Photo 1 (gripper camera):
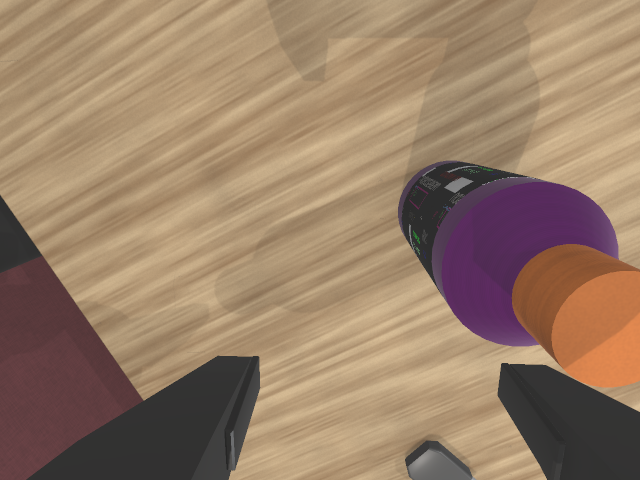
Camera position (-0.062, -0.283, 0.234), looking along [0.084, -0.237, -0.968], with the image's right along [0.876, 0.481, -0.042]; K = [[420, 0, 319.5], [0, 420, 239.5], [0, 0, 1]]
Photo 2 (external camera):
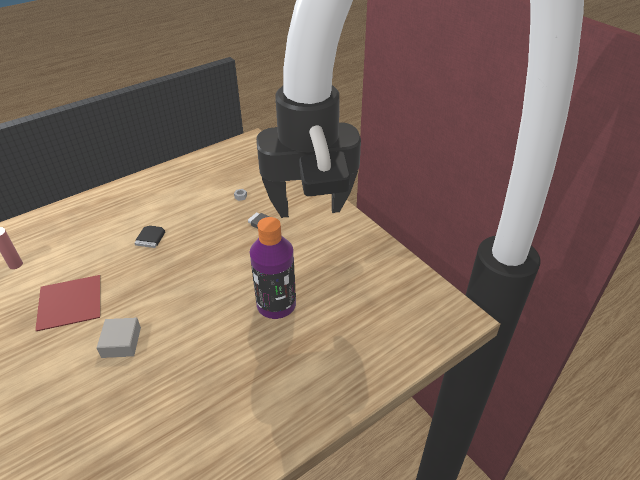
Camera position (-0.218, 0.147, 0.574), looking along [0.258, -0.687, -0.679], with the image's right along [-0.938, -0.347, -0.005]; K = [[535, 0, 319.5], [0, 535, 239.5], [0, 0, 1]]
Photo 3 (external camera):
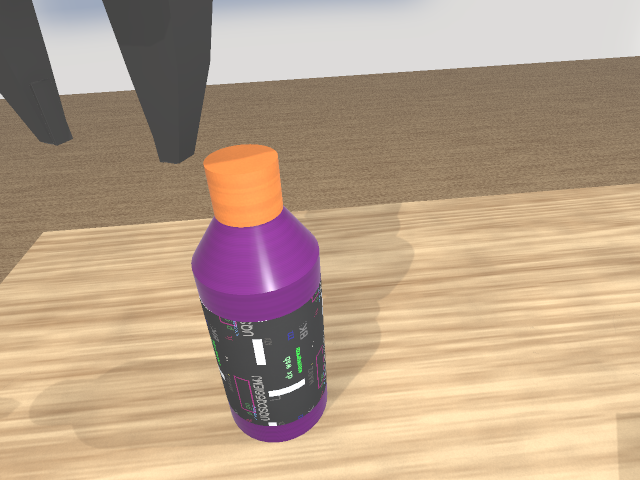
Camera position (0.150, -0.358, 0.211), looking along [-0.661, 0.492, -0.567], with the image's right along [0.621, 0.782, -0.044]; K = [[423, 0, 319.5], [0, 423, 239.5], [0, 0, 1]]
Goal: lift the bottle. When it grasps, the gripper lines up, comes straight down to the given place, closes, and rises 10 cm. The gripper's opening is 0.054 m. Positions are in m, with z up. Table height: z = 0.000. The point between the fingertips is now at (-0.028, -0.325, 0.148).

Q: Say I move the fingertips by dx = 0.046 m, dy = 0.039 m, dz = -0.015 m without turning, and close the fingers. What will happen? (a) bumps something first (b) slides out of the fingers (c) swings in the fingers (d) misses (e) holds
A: e

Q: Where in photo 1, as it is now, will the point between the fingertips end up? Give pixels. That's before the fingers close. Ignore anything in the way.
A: (614, 304)

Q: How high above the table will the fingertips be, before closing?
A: 0.134 m

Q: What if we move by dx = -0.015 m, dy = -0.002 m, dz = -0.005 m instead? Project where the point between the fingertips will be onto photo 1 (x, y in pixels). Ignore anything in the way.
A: (315, 340)

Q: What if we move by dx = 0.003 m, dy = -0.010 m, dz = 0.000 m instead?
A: (366, 413)

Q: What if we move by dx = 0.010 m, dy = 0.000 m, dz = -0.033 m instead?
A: (395, 329)
